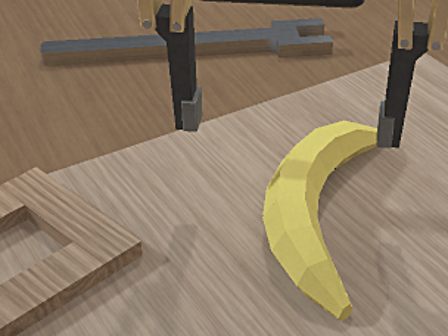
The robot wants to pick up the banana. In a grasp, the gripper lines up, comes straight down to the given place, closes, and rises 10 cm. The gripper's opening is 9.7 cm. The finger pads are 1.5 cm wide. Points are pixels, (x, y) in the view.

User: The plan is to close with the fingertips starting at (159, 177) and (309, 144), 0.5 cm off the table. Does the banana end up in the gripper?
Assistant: No.
